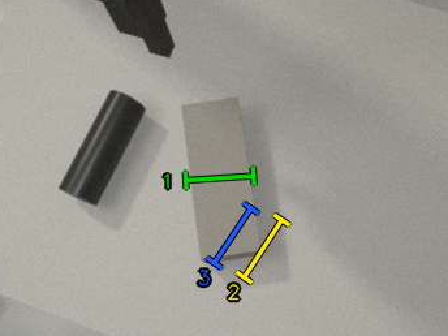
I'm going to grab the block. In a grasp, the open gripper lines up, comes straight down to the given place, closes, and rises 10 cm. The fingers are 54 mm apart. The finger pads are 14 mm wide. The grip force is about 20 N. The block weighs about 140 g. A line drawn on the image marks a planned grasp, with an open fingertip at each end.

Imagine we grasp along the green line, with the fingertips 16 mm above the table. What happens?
It's held firmly, and lifts cleanly.
